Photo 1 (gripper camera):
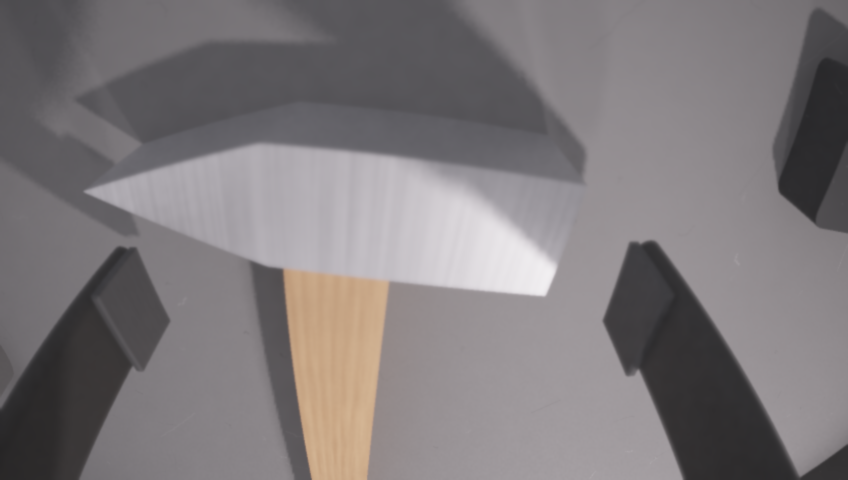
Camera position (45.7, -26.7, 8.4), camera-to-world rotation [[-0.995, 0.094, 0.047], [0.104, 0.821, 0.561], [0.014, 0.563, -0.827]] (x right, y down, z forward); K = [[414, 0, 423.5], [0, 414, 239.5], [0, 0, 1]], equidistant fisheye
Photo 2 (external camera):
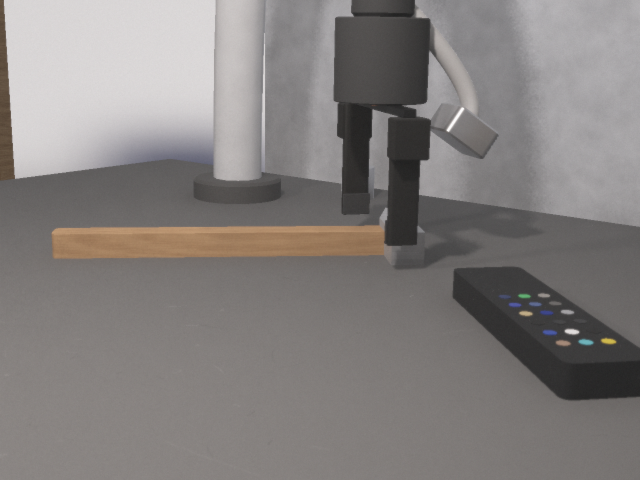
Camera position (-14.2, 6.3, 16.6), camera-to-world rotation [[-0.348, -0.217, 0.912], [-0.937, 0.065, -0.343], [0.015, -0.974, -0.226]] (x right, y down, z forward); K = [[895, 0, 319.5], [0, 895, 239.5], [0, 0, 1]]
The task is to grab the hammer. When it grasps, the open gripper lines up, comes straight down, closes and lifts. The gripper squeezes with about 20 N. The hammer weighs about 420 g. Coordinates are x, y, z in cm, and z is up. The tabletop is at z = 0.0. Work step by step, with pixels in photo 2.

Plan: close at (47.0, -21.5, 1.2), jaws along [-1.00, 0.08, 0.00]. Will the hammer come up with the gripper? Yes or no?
Open fingertips: (356, 225) and (402, 255)
Their height above the table: 1.2 cm
Way in: clear.
The fingers overlap it by 1.2 cm from their tips.
Width at the pads: 5.8 cm
Once gripped, the pads press on it about 10° from head-on.
Weight: about 420 g
Center of mass: (372, 237), 1.1 cm horizontally from the middle of where it's gripped
The pads can hold that.
Answer: Yes
